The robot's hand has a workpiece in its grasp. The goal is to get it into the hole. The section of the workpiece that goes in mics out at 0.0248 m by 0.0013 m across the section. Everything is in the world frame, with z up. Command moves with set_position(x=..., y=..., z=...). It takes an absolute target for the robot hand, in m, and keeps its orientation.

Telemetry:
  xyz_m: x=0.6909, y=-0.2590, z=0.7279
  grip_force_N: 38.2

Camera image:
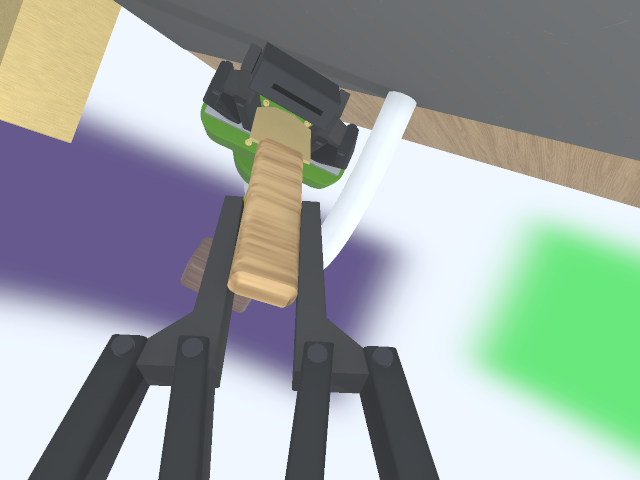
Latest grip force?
38.2 N

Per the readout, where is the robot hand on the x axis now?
0.6909
